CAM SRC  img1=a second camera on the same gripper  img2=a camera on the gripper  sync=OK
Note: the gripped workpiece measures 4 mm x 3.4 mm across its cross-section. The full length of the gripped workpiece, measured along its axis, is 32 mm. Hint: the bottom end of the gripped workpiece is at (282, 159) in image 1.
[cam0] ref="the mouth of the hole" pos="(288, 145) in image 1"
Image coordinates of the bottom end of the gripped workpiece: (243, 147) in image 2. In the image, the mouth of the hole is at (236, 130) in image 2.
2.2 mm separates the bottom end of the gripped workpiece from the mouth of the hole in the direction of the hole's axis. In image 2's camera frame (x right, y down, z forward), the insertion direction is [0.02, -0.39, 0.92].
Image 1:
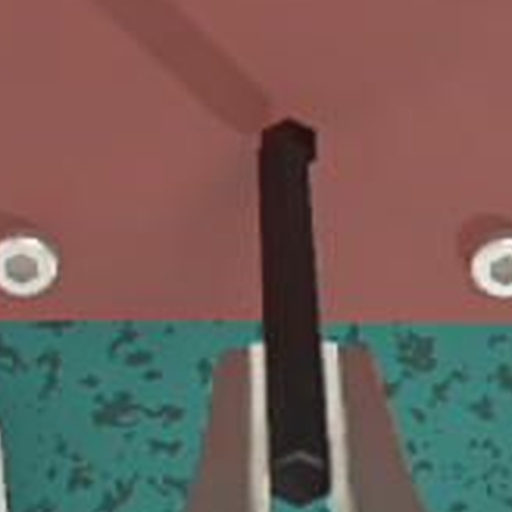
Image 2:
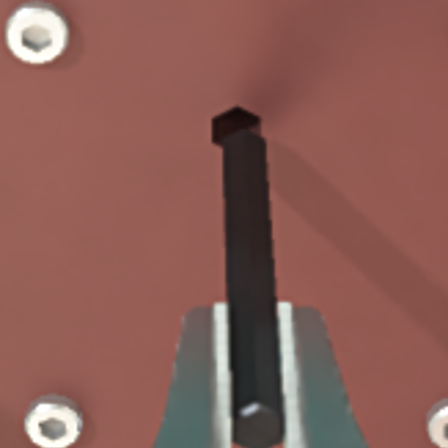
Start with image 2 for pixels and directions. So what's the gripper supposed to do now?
Shift the gripped workpiece 0.5 mm left. Then slide it straight in.
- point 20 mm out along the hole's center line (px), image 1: (298, 318)
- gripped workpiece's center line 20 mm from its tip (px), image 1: (291, 340)
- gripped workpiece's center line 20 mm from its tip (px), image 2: (251, 306)
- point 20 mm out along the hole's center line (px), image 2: (243, 286)
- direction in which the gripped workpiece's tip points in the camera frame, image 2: [0.02, -0.38, 0.92]
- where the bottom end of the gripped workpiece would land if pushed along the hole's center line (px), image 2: (243, 132)
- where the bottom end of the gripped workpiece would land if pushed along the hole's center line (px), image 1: (281, 142)
